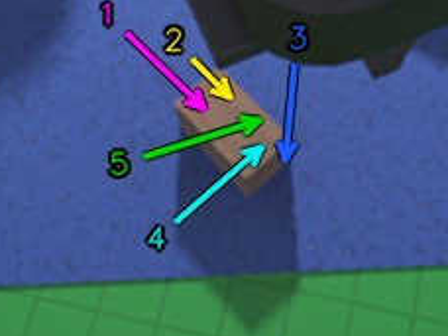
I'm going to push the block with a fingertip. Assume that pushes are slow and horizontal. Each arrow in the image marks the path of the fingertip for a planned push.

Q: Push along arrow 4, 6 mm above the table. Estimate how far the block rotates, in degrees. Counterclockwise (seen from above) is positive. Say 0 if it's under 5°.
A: 50
